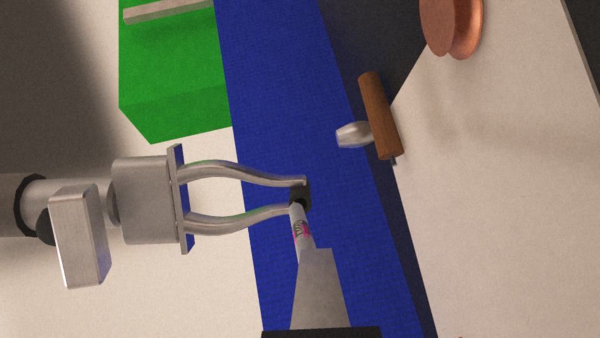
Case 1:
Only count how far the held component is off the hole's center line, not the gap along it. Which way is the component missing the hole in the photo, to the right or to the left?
It's missing it to the left.
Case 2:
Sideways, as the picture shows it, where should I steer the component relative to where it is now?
Further right
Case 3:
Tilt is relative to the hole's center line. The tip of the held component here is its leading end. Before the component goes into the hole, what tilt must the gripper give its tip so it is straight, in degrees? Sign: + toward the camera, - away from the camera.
+5°
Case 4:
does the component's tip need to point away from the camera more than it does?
no
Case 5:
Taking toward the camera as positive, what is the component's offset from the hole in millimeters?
3 mm
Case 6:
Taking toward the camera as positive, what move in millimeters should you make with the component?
-3 mm
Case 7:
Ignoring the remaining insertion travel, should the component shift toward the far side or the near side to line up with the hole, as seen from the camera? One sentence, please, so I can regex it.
It should shift toward the far side.
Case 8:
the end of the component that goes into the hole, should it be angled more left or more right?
right
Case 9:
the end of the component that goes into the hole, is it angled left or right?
left
